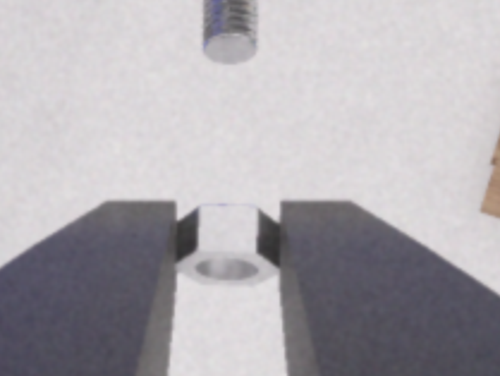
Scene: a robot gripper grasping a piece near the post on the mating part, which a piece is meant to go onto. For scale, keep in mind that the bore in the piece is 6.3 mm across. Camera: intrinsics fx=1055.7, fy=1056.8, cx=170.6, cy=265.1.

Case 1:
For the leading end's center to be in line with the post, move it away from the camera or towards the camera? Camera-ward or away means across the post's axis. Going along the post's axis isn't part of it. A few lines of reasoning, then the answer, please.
Leading end at (229, 222), post at (229, 51)
Gap along the axis ≈ 18.2 mm
Pushed straight on, it lands at (229, 64)
Its miss has a component of 13.2 px away from the camera
Scale that way ≈ 4.9 px/mm
Offset = 13.2 / 4.9 = 2.7 mm
=> towards
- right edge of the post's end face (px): (257, 51)
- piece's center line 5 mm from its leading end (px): (226, 268)
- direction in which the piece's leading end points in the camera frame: [0.06, -0.93, 0.35]
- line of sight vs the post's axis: 59°
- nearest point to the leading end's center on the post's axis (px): (229, 212)
